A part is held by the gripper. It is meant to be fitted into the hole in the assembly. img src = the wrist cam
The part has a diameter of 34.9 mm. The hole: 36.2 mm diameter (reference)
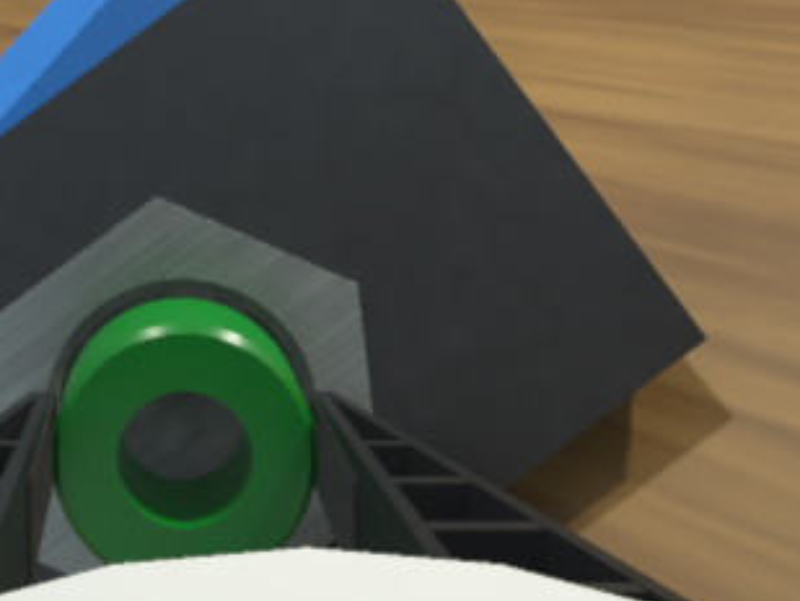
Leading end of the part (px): (181, 418)
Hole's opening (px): (181, 415)
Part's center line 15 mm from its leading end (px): (184, 454)
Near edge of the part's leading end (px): (170, 298)
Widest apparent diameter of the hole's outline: 247 px
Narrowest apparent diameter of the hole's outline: 245 px
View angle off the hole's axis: 18°
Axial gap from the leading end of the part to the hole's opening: 1.2 mm
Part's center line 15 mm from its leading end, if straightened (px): (184, 454)
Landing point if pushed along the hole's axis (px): (181, 415)
